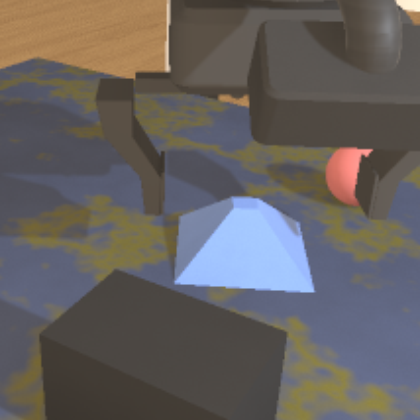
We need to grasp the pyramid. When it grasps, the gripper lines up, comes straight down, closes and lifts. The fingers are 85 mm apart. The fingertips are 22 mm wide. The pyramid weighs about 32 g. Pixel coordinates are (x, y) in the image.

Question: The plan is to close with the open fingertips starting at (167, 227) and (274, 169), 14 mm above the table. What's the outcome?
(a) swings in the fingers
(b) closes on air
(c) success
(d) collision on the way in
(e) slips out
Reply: e
